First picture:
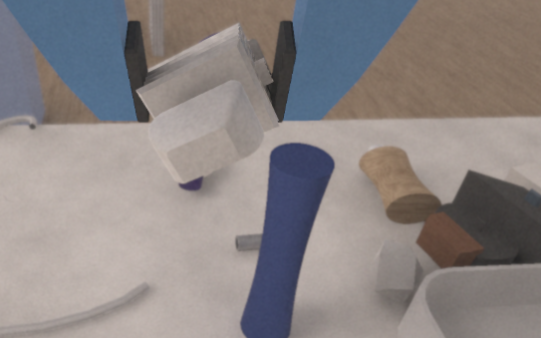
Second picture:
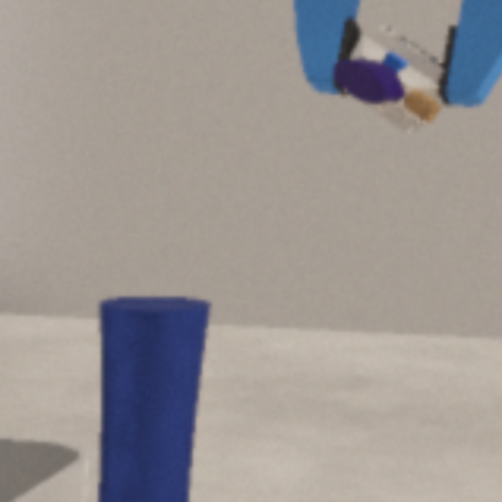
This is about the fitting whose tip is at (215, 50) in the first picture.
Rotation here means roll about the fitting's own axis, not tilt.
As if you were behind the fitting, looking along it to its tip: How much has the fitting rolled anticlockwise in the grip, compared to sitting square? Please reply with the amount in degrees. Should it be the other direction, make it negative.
27

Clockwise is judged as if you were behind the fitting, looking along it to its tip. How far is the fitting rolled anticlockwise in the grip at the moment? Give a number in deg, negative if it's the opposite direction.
27

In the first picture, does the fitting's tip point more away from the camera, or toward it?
Away

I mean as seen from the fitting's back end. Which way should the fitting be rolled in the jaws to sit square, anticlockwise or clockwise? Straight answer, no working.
Clockwise
